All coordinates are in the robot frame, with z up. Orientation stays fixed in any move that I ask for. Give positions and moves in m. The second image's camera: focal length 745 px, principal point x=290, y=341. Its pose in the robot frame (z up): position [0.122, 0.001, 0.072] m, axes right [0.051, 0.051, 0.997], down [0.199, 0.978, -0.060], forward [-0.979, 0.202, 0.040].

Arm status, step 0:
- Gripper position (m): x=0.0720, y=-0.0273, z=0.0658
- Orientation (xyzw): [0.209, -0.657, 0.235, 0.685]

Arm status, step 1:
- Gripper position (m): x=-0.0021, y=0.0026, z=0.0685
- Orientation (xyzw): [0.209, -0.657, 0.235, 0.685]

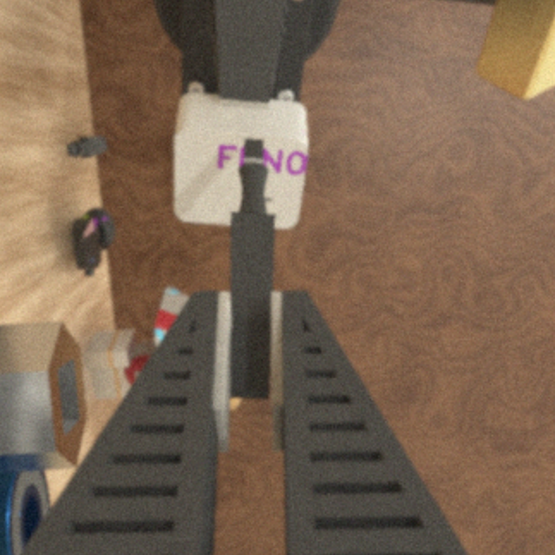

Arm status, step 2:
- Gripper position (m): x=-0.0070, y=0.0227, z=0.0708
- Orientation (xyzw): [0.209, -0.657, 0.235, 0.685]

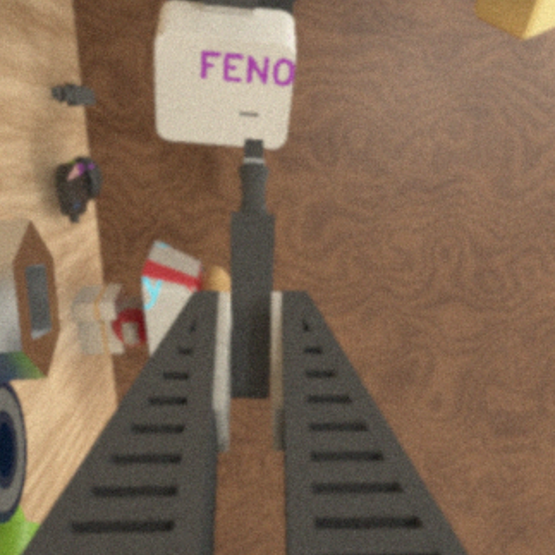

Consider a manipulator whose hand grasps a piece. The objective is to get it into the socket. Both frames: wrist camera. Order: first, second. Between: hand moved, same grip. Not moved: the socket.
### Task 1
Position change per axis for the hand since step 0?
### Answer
x=-0.0790, y=0.0500, z=0.0050
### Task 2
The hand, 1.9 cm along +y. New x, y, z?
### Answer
x=-0.0070, y=0.0417, z=0.0708
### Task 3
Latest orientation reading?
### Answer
[0.209, -0.657, 0.235, 0.685]
